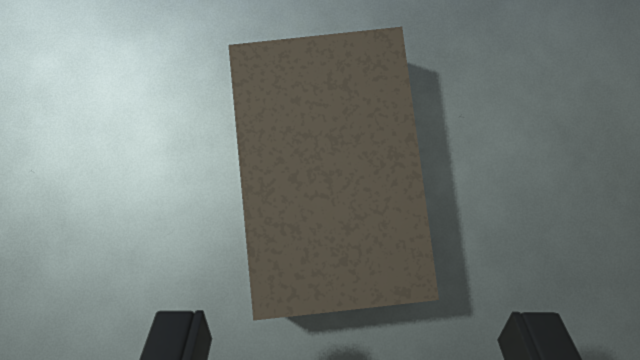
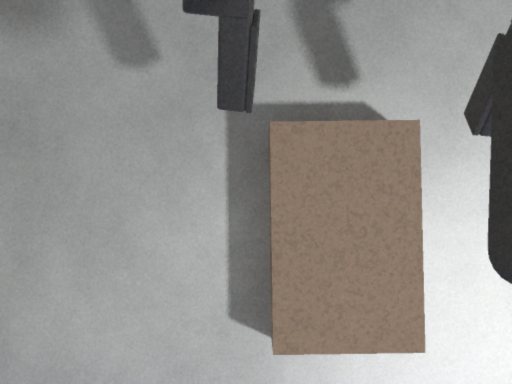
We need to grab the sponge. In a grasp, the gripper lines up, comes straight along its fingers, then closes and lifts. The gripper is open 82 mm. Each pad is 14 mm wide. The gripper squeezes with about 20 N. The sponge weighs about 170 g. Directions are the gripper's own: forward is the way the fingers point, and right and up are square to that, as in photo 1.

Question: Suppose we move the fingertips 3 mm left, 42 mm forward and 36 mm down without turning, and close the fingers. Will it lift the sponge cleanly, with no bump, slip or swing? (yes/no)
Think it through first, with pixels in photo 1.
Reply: Open fingertips: [238, 278] and [436, 278]
Their height above the table: 10 mm
Way in: clear.
The fingers overlap it by 22 mm from their tips.
Width at the pads: 69 mm
Once gripped, the pads press on it head-on.
Weight: about 170 g
Center of mass: [329, 172]
The pads can hold that.
Answer: yes
